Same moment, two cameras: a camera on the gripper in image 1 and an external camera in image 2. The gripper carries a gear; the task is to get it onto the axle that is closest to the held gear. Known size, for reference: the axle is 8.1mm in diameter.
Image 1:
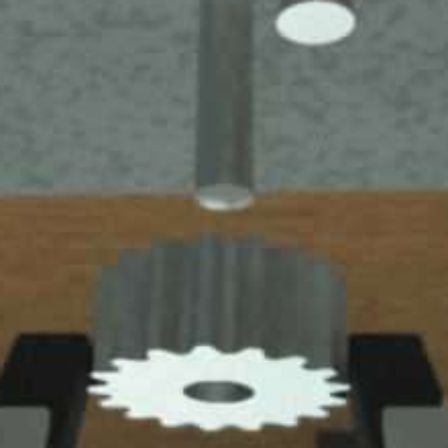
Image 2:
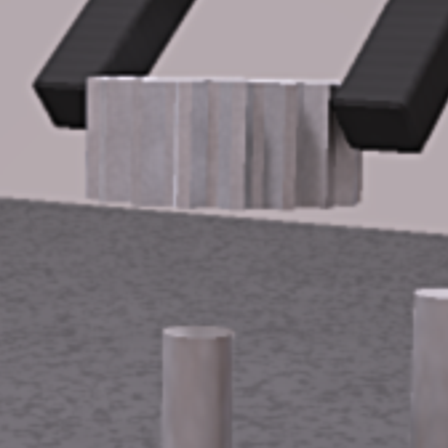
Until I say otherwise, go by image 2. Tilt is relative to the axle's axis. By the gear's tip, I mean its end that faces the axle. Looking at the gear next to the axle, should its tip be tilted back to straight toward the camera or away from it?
Its tip should be tilted back away from the camera.
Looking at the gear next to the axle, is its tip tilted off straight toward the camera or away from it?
Its tip is tilted off toward the camera.
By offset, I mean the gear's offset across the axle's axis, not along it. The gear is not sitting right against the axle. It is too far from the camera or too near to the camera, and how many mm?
Too far from the camera, by 4.3 mm.
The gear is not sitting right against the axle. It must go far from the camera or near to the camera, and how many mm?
Near to the camera, by 4.3 mm.
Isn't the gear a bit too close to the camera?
No
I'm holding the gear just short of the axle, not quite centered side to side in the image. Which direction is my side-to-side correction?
Leftward.
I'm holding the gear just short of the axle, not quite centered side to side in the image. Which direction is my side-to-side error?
Rightward.
